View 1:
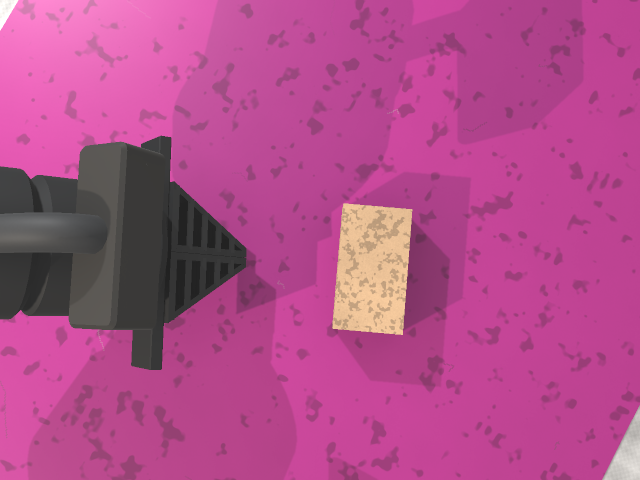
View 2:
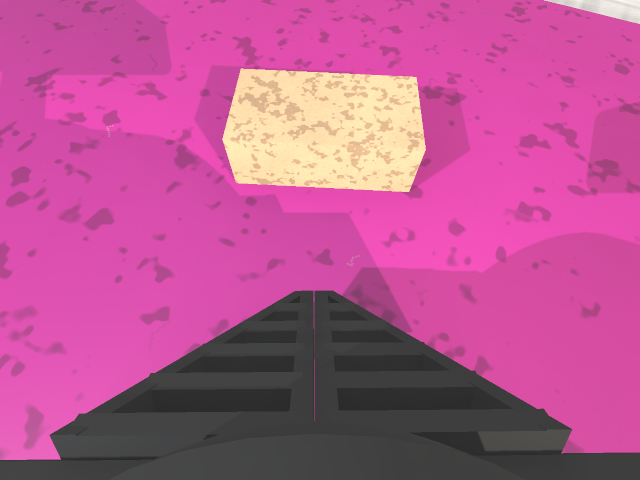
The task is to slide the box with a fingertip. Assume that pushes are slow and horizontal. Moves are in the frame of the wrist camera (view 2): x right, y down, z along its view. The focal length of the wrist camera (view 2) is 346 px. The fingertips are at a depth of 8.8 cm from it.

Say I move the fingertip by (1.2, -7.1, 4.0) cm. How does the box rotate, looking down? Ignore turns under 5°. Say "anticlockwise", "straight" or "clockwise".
anticlockwise

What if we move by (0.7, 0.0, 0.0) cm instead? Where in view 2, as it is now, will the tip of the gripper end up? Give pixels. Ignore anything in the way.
(340, 313)

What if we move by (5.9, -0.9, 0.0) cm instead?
(546, 277)
